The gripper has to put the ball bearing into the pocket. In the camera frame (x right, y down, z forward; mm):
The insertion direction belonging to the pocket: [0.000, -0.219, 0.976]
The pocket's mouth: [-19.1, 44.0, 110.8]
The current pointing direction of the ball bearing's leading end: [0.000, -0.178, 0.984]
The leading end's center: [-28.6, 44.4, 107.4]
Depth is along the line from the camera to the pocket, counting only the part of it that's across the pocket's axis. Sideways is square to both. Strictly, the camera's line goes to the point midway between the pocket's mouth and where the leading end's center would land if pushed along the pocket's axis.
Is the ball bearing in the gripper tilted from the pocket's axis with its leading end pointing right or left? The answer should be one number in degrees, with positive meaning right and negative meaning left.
1
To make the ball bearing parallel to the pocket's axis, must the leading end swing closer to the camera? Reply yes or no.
Yes
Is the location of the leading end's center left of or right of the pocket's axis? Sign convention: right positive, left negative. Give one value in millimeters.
-9
